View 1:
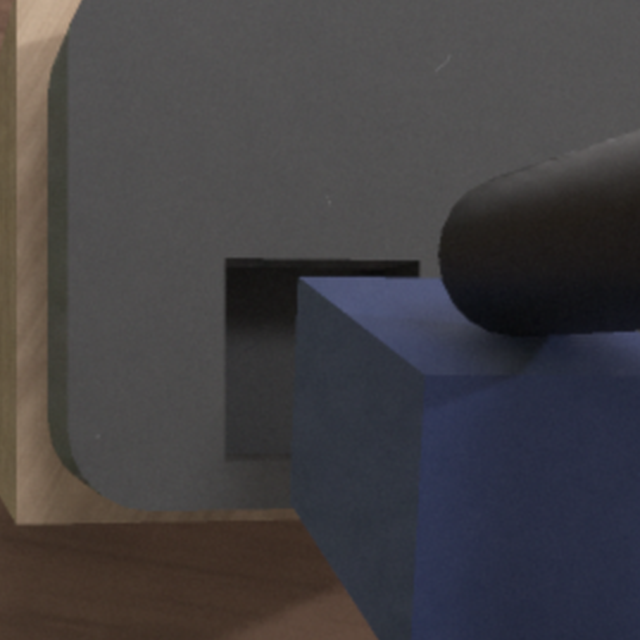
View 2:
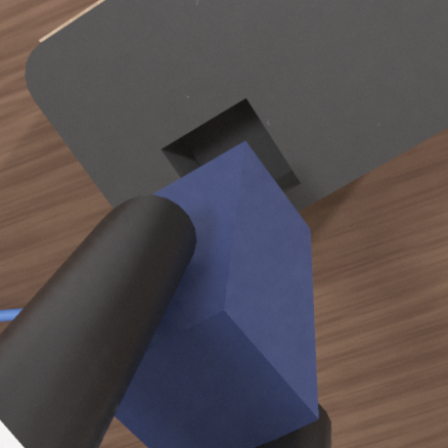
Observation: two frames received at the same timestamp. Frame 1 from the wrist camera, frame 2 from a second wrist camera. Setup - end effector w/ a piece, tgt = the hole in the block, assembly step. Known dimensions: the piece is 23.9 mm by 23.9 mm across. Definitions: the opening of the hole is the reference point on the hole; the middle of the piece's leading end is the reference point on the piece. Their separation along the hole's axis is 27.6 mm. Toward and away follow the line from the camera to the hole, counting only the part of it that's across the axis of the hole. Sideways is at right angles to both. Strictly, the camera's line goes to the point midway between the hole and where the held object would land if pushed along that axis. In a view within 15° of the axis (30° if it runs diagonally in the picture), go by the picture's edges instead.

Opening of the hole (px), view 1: (323, 359)
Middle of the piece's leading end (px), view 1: (405, 391)
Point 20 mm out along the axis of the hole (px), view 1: (366, 358)
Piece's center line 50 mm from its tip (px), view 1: (562, 524)
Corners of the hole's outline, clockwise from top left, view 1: (225, 258), (420, 260), (420, 459), (225, 461)
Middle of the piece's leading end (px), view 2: (229, 214)
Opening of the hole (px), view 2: (231, 166)
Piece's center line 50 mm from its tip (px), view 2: (204, 392)
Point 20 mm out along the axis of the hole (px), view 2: (217, 193)
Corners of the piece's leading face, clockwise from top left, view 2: (145, 198), (245, 140), (310, 229), (215, 280)
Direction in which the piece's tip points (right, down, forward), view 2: [-0.05, -0.49, 0.87]
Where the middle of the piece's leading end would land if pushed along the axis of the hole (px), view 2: (247, 173)
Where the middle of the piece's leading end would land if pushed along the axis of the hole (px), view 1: (342, 388)
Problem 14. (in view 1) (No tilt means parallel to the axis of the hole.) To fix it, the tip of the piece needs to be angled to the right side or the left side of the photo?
It needs to be angled to the left side.
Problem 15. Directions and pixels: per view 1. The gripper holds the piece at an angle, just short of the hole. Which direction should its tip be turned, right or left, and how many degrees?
Left, 2 degrees
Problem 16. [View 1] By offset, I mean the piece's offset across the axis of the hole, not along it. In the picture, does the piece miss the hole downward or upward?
It misses downward in the picture.
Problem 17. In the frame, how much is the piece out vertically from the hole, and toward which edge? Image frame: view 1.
3 mm, toward the bottom edge
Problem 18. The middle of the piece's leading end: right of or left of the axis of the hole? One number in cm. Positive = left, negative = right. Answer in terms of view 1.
-0.2
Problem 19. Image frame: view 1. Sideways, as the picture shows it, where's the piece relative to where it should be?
Too far right
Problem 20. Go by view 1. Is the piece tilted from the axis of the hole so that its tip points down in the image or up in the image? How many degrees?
Up, 11°
